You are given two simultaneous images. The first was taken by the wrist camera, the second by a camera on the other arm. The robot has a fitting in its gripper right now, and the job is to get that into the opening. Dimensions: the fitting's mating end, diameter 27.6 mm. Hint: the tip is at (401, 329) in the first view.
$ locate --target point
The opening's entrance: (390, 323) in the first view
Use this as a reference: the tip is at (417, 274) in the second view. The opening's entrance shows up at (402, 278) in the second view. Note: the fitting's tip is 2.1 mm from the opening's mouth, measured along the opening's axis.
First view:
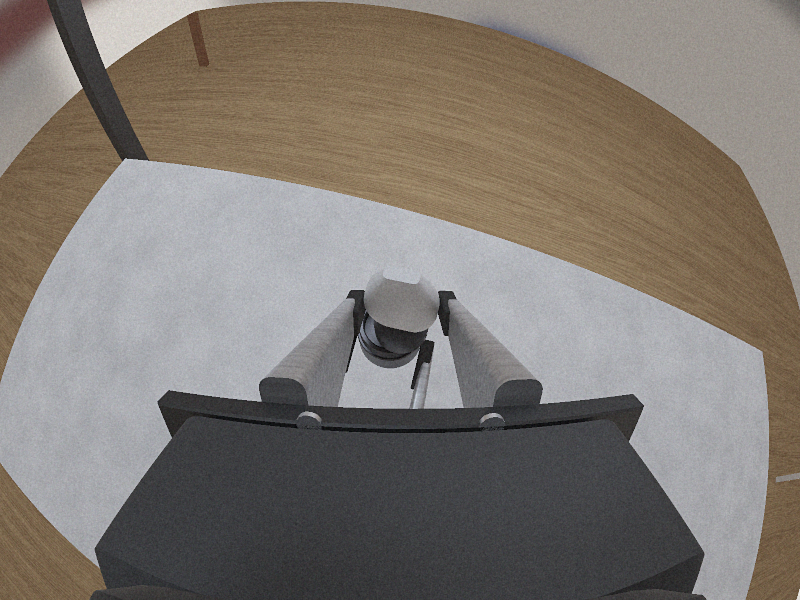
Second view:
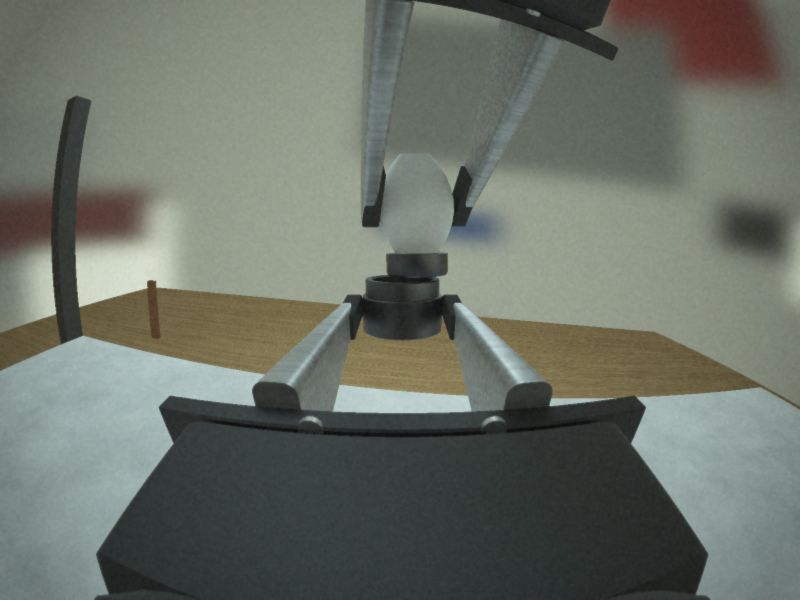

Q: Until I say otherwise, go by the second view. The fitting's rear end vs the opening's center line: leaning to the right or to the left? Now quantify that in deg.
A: left, 1 deg

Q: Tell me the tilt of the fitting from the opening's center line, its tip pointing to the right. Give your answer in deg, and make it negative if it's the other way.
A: 1

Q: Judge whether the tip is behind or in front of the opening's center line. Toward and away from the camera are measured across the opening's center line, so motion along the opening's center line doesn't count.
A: in front

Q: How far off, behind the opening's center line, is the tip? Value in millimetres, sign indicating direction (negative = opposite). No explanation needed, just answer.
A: -2.6
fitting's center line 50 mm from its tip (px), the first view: (401, 280)
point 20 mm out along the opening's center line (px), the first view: (389, 307)
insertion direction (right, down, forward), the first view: [-0.03, 0.44, 0.90]
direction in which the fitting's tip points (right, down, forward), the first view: [0.00, 0.45, 0.90]
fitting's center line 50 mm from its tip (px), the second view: (414, 163)
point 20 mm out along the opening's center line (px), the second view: (402, 234)
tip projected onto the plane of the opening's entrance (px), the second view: (417, 279)
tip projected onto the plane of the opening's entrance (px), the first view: (401, 330)
